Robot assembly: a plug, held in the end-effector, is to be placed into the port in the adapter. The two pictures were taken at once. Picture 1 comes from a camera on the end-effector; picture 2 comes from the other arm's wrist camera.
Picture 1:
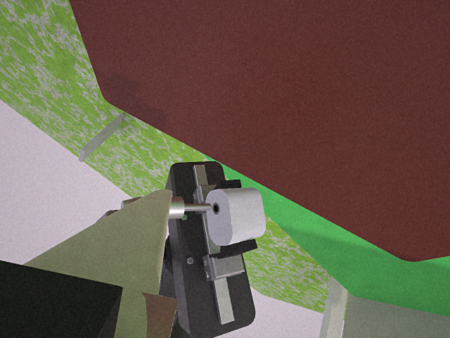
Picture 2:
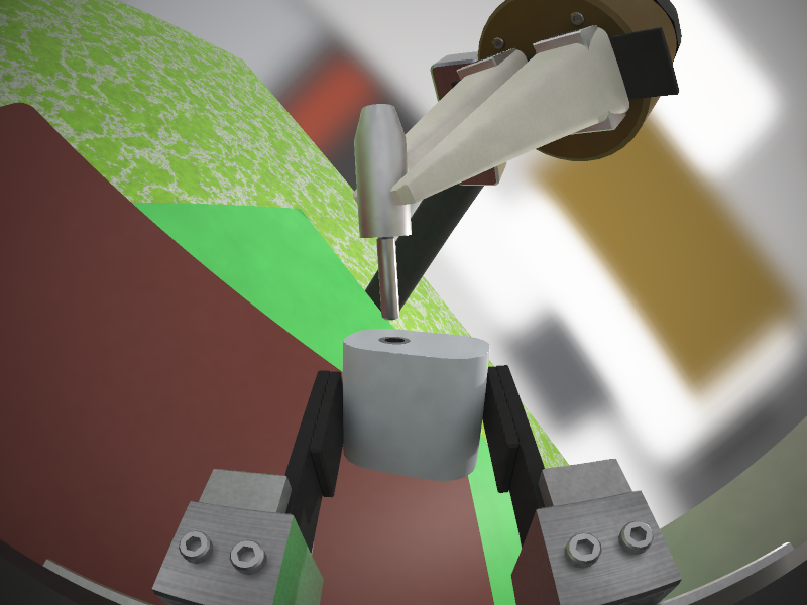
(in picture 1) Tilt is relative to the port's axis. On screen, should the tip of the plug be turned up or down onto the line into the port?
up
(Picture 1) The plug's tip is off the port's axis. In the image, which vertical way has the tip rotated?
Down
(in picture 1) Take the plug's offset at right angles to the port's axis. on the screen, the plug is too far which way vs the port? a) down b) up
b
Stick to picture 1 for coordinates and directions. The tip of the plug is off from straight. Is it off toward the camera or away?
toward
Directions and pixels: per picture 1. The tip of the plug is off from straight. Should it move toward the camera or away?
away
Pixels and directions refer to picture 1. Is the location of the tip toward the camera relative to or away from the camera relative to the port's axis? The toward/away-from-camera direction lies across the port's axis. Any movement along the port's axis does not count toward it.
Toward
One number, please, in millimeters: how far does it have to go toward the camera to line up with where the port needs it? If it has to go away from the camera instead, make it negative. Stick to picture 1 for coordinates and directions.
-1 mm
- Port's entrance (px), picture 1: [216, 208]
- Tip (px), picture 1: [210, 206]
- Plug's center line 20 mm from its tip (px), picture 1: [176, 207]
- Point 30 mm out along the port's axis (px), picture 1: [167, 214]
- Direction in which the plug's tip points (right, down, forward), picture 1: [0.83, 0.07, 0.55]
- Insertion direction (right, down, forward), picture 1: [0.77, 0.02, 0.64]
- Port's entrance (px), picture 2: [394, 340]
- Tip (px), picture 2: [390, 318]
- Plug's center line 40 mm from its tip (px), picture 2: [379, 134]
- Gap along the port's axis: 5 mm
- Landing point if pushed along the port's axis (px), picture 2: [390, 338]
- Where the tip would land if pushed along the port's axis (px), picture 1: [216, 206]
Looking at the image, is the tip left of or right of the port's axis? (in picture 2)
Left
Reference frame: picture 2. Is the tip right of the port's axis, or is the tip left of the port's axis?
Left
